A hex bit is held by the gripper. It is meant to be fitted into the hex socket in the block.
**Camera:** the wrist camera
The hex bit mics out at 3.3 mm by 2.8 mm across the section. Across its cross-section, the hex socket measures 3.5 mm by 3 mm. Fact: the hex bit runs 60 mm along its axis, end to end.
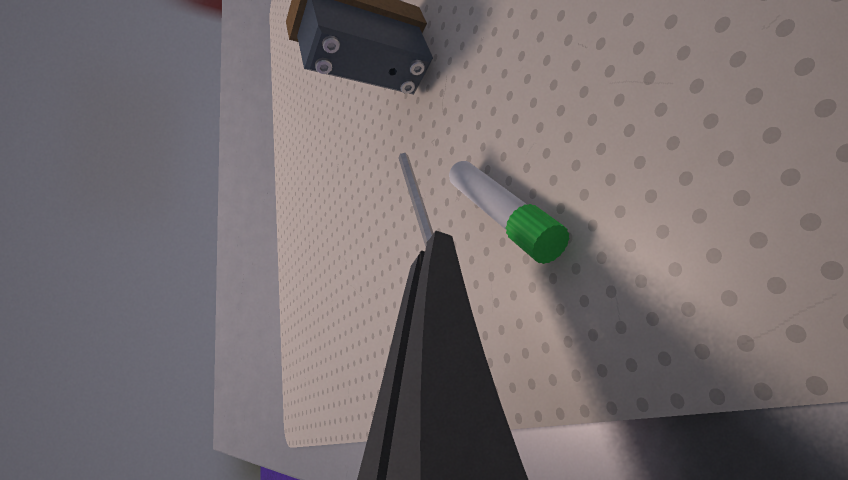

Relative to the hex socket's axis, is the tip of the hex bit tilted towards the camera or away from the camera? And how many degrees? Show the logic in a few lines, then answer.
If it were straight, the hex bit would be seen about 47° from end-on
It's seen about 40° from end-on
Its tail end leans 47 - 40 = 7° towards the camera, so its tip points away from the camera
Answer: 7° away

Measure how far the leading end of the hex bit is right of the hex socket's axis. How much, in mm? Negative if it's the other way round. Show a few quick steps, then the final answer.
Tip at [403, 156], hex socket at [392, 71]
Gap along the axis ≈ 42.6 mm
Pushed straight in, it lands at [375, 74]
Its miss has a component of 17.0 px left
Scale that way ≈ 2.69 px/mm
Offset = 17.0 / 2.69 = 6.3 mm
Answer: -6.3

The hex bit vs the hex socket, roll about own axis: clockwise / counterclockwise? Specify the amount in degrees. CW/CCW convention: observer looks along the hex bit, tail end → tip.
Hard to tell from this view: somewhere between 16° clockwise and 16° counterclockwise. A closer look or another angle would help.
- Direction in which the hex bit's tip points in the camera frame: [-0.23, -0.73, 0.65]
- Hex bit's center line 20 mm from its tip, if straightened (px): [418, 203]
